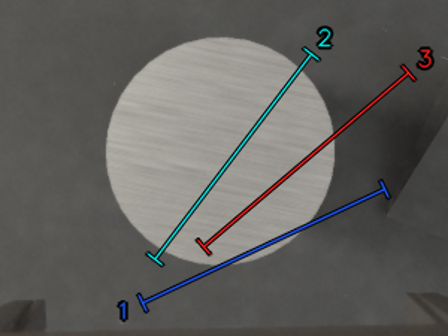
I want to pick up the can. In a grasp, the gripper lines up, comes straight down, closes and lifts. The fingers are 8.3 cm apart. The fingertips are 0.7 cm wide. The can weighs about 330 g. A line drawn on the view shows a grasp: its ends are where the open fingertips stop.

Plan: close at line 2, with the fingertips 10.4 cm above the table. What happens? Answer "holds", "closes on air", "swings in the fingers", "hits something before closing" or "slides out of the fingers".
holds
